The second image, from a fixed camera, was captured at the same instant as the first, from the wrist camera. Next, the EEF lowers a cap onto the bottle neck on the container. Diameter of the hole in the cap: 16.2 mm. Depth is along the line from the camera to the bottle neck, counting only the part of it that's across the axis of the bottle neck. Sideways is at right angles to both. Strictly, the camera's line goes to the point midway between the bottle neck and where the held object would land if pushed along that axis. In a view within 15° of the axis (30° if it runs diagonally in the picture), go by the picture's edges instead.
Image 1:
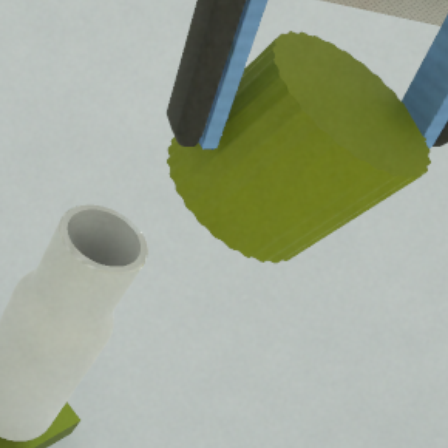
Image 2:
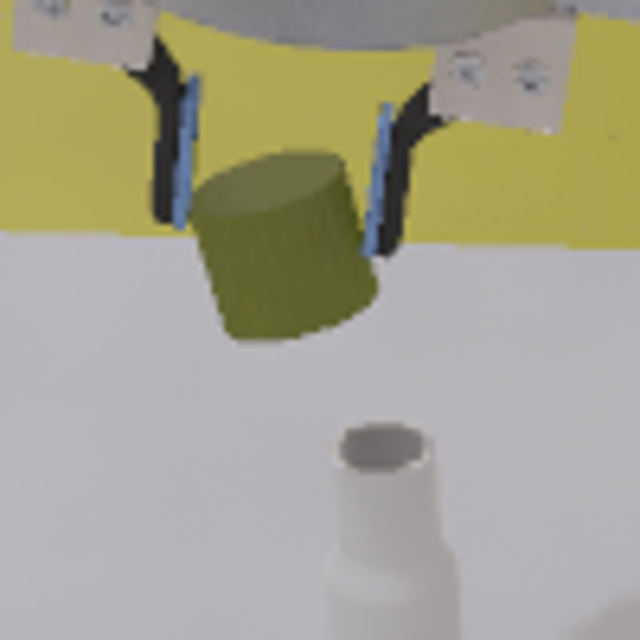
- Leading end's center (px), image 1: (235, 192)
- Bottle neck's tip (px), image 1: (104, 237)
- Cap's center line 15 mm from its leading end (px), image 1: (328, 118)
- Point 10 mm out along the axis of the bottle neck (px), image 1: (129, 192)
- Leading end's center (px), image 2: (301, 307)
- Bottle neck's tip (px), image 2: (382, 447)
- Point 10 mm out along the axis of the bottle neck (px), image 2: (377, 384)
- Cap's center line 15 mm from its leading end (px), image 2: (271, 204)
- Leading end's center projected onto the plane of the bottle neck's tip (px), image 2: (311, 423)
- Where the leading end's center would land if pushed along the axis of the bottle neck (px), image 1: (174, 276)

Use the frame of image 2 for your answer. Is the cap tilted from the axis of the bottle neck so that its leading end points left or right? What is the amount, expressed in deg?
Right, 10.9 deg

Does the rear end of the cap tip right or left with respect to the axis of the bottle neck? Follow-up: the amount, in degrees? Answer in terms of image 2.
Left, 10.9 deg

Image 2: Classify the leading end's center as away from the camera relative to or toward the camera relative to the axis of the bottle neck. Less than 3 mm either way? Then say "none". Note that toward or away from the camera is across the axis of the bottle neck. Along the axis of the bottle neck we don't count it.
Away

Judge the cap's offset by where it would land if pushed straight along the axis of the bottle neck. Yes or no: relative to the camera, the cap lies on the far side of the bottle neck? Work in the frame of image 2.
Yes

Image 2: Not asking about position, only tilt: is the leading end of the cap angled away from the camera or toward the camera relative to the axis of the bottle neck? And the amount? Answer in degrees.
Toward, 8.5 deg

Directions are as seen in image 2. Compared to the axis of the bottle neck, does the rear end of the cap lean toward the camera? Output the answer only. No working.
No

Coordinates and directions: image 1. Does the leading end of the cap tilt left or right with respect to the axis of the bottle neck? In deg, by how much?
Left, 13.8 deg
